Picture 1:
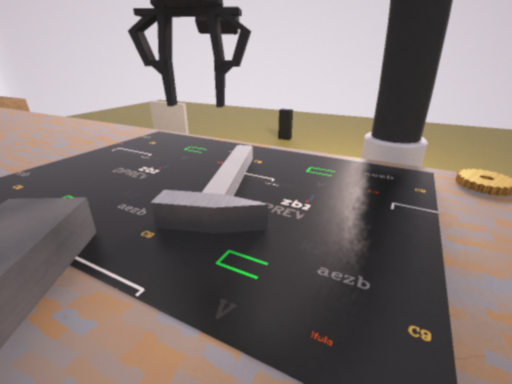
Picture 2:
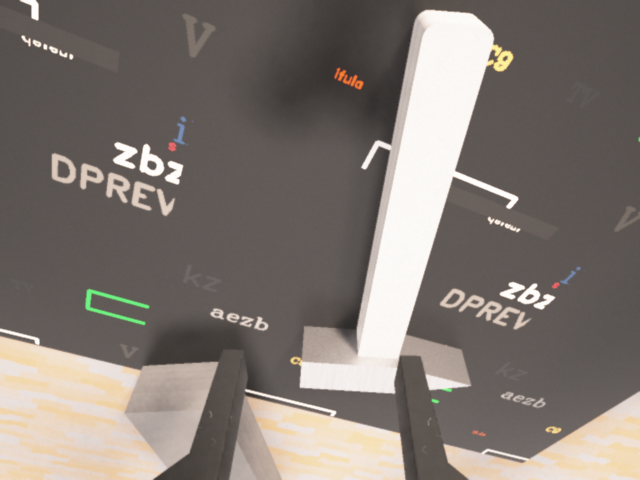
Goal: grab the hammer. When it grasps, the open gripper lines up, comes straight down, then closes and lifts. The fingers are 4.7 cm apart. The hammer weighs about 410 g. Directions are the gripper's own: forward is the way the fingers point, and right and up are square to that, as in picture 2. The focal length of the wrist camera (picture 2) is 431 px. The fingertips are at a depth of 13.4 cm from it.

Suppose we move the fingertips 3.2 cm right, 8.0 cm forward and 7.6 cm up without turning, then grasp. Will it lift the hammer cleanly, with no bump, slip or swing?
No.

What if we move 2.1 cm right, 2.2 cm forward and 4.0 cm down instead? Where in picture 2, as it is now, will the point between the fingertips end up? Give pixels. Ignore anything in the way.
(372, 380)

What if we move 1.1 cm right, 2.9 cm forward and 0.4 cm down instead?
(352, 307)

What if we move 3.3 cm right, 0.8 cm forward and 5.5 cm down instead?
(401, 432)

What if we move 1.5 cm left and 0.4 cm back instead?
(271, 376)
